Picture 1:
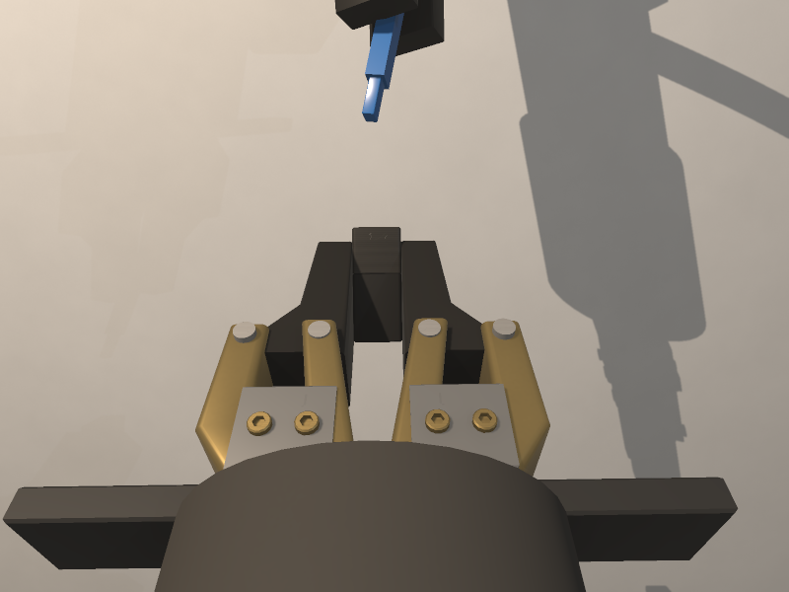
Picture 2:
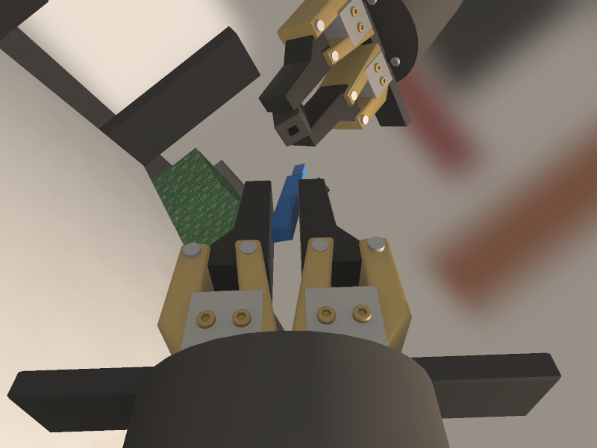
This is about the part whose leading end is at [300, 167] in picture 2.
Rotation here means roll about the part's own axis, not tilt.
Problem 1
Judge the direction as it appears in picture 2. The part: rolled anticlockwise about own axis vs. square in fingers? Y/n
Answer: Yes

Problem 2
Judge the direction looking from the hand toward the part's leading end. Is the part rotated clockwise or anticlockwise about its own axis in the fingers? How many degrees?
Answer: Anticlockwise, 15.1°

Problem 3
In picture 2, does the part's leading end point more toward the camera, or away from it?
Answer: Away
